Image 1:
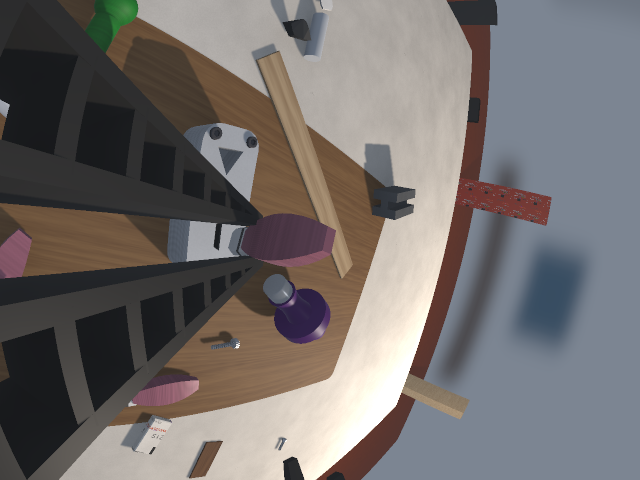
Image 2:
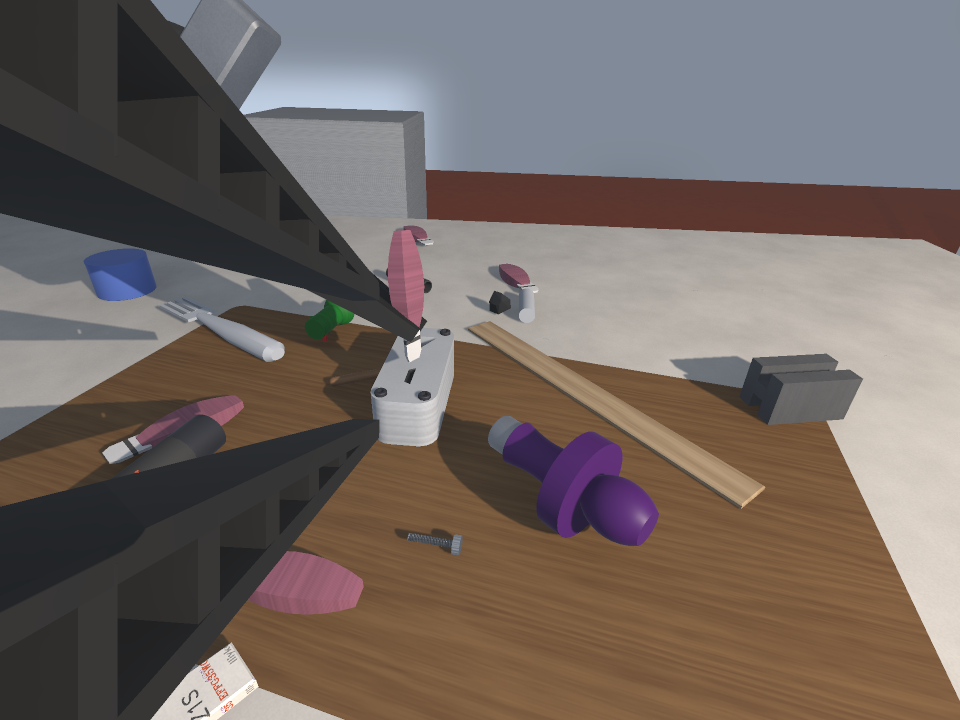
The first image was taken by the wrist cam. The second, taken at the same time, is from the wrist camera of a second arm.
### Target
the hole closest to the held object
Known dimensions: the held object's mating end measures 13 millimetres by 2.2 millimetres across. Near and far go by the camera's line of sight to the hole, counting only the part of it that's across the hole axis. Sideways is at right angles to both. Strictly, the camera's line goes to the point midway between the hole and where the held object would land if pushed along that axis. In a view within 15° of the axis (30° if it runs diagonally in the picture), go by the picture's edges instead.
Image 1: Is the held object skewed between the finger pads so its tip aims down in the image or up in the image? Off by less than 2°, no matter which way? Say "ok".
ok
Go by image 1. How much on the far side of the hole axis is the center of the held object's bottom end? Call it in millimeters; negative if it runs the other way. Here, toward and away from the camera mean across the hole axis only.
1.9
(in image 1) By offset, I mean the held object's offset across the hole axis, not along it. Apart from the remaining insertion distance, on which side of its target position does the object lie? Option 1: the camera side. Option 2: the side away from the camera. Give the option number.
2
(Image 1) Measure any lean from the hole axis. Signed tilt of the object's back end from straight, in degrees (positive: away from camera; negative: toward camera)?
-10°
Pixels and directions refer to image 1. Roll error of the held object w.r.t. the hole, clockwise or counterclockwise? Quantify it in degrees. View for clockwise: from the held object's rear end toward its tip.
18° clockwise
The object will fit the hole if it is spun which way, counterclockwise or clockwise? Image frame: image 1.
counterclockwise
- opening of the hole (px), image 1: (217, 235)
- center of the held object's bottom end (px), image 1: (231, 240)
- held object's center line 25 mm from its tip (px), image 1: (262, 240)
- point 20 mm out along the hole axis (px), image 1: (240, 246)
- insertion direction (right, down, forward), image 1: [-0.75, -0.24, 0.61]
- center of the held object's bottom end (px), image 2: (413, 359)
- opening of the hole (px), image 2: (409, 375)
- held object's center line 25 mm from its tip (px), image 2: (408, 308)
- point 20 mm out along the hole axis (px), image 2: (407, 339)
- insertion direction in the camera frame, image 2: [-0.02, 0.86, 0.51]
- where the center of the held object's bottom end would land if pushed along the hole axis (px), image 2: (414, 376)
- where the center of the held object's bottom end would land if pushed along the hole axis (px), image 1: (221, 235)
